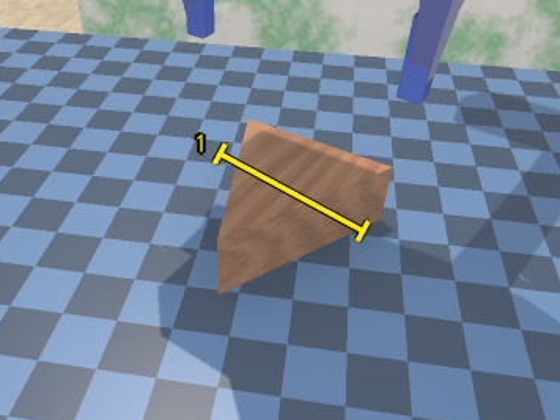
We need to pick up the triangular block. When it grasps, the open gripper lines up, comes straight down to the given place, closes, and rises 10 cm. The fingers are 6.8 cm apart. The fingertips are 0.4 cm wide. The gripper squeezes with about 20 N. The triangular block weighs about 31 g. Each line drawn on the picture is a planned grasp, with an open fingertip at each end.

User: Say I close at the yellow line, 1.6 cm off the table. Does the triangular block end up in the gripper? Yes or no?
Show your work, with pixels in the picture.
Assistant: Open fingertips: (219, 153) and (362, 231)
Way in: clear.
The fingers overlap it by 0.9 cm from their tips.
Width at the pads: 4.4 cm
Once gripped, the pads press on it about 25° from head-on.
Weight: about 31 g
Center of mass: (286, 197), 0.1 cm horizontally from the middle of where it's gripped
The pads can hold that.
Answer: Yes
